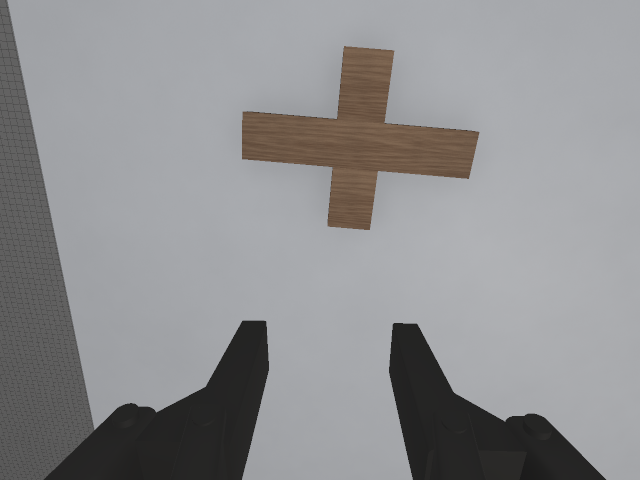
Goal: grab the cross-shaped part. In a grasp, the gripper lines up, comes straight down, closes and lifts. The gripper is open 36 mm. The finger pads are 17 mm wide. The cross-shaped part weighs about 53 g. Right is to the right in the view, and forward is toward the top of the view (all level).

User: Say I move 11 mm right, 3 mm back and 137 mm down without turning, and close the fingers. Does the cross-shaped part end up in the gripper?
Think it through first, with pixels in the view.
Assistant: Open fingertips: [320, 220] and [375, 221]
Their height above the table: 11 mm
Way in: clear.
The fingers overlap it by 3 mm from their tips.
Width at the pads: 28 mm
Once gripped, the pads press on it head-on.
Weight: about 53 g
Center of mass: [357, 144], 47 mm horizontally from the middle of where it's gripped
The pads can hold that.
Answer: Yes

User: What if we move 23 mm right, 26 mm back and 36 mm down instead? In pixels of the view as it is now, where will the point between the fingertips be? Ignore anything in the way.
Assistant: [384, 345]

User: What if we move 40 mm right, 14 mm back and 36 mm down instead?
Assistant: [429, 322]
